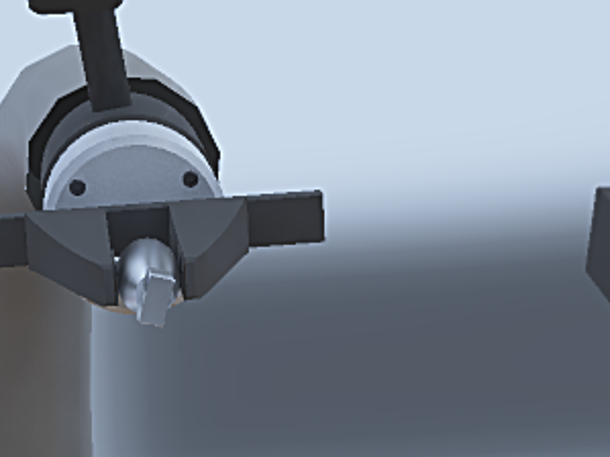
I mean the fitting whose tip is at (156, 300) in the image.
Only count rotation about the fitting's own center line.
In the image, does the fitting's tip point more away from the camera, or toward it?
Toward
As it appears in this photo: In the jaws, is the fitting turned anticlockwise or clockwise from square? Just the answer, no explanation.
Clockwise
